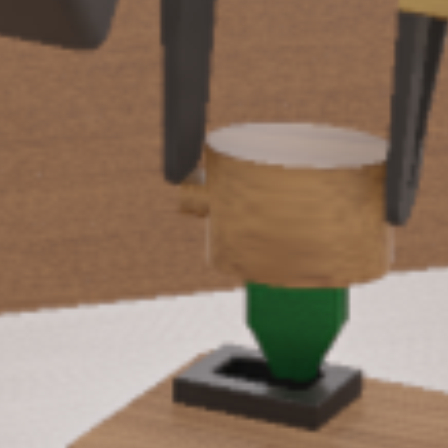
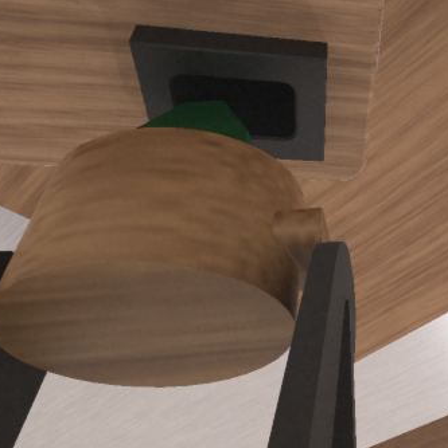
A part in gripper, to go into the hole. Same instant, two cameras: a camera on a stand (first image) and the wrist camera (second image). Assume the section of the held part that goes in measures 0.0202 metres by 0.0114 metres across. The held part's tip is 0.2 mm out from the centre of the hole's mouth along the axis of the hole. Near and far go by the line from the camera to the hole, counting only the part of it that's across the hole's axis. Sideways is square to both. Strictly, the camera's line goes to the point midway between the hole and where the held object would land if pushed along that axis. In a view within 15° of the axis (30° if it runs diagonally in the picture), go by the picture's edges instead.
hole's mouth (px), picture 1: [269, 372]
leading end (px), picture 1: [295, 375]
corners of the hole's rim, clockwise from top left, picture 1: [209, 373], [236, 354], [328, 372], [303, 391]
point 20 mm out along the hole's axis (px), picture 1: [270, 279]
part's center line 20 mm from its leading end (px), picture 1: [297, 282]
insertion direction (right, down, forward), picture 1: [-0.04, 0.87, 0.50]
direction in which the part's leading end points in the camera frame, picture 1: [-0.04, 0.87, 0.50]
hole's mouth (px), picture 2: [236, 109]
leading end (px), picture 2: [205, 112]
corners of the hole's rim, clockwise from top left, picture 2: [169, 74], [294, 85], [295, 139], [181, 132]
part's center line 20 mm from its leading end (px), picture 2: [186, 186]
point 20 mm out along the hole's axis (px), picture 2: [221, 182]
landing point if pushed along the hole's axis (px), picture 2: [205, 111]
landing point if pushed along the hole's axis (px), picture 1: [295, 375]
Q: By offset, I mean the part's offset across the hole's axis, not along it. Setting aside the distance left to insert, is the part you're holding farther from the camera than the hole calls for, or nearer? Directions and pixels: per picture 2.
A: Farther
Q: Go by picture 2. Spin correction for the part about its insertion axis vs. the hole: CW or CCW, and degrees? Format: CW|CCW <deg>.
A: CW 10
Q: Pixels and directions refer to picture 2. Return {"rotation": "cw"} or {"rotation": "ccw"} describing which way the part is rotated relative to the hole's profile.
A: {"rotation": "ccw"}
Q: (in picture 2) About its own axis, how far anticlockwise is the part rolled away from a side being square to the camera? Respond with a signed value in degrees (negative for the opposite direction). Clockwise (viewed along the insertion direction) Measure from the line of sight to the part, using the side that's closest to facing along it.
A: +28
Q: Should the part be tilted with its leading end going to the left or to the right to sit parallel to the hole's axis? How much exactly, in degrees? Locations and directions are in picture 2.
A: 0 degrees
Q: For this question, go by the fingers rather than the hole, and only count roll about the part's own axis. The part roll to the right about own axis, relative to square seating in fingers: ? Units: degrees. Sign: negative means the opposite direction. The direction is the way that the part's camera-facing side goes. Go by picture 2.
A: 0
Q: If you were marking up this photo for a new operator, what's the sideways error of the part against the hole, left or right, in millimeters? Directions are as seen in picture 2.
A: Left, 5 mm
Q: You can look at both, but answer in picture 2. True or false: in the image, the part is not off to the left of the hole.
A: False
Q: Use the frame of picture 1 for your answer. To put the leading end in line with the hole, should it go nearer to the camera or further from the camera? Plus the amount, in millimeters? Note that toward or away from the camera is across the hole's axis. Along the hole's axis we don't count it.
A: further, 1 mm
